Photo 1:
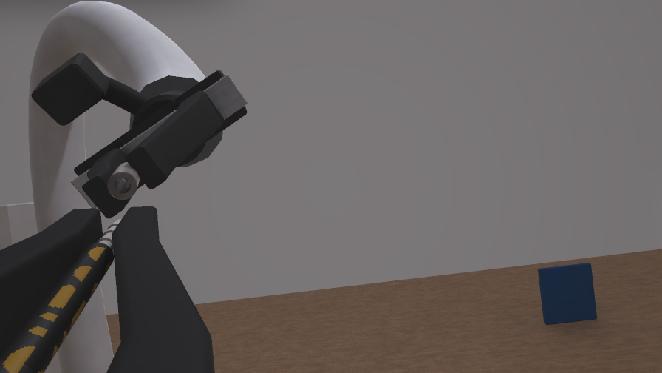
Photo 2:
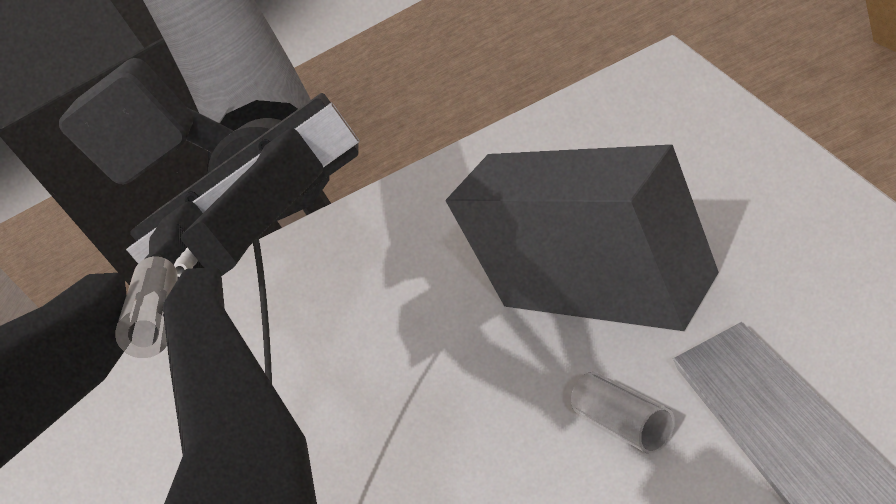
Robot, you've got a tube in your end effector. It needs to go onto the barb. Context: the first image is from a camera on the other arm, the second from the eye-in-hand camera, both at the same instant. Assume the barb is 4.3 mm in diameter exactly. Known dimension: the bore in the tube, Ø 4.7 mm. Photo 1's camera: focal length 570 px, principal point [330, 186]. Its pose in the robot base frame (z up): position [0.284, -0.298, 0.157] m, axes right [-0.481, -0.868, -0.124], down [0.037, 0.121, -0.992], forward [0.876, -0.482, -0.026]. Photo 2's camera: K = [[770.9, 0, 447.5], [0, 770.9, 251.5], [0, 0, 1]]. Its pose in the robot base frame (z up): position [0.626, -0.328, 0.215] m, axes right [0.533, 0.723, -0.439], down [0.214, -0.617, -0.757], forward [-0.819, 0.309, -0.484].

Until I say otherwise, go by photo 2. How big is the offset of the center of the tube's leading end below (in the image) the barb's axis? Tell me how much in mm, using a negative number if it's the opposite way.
-6.1
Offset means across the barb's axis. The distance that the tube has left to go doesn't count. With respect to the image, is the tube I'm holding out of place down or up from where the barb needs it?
up
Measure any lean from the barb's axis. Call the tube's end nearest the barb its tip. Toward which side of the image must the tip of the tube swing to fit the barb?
Right
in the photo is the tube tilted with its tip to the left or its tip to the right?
left
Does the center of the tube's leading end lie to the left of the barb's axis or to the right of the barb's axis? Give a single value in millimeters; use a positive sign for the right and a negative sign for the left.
1.4
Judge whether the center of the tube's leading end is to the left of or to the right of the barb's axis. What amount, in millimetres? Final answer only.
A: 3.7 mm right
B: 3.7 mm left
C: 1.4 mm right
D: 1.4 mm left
C
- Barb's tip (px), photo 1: [120, 225]
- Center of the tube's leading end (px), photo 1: [122, 185]
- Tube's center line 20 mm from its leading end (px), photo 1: [126, 178]
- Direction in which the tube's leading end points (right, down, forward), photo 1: [0.28, 0.12, -0.95]
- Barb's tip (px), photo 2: [179, 270]
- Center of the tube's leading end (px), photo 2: [155, 276]
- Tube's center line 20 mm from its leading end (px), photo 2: [149, 306]
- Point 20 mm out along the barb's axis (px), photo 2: [159, 295]
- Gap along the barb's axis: 26.4 mm
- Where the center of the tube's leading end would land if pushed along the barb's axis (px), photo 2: [183, 245]
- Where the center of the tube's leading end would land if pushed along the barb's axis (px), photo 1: [100, 210]
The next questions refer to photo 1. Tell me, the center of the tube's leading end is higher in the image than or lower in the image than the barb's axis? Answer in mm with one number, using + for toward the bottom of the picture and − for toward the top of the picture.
-4.3
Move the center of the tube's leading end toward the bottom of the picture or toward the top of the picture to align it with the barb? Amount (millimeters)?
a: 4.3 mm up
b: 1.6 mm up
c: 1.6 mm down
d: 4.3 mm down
d
